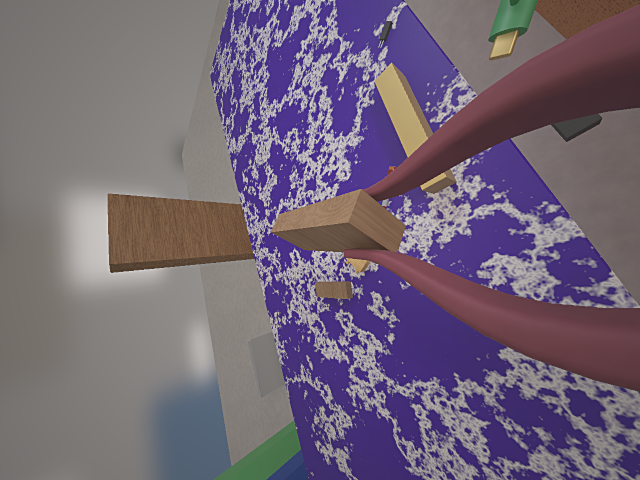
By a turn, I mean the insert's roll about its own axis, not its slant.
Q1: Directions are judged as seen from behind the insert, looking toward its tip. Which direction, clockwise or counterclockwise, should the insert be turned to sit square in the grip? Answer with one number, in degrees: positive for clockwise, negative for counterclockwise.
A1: -26
